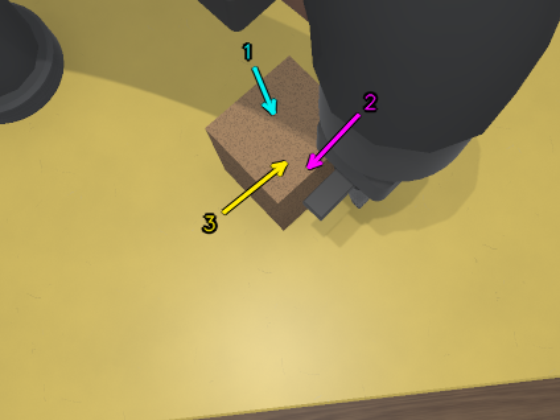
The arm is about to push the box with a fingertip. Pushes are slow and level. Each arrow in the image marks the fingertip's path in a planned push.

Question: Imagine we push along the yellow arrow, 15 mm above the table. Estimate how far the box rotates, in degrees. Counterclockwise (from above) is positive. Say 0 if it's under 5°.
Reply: 0
